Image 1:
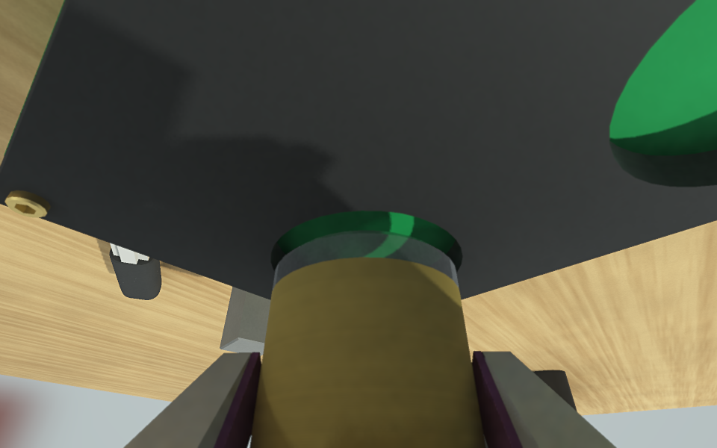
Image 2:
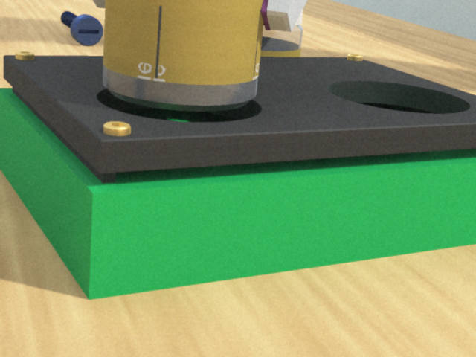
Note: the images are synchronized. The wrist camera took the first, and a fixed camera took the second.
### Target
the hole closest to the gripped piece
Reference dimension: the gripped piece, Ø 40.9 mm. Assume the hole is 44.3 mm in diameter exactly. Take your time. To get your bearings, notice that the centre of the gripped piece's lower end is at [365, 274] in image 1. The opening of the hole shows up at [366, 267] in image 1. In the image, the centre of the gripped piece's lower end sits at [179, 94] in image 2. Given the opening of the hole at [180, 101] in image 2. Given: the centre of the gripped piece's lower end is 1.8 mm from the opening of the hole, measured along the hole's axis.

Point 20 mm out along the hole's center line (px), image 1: [367, 353]
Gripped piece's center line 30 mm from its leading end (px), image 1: [366, 418]
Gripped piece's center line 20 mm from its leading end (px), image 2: [184, 18]
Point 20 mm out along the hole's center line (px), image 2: [185, 26]
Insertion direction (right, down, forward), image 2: [-0.09, 0.95, 0.31]
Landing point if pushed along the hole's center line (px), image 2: [179, 101]
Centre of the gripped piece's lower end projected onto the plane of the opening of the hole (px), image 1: [365, 267]
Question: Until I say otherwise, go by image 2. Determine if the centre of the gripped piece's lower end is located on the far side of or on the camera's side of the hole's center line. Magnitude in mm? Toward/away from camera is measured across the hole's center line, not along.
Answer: Camera's side, 0.1 mm
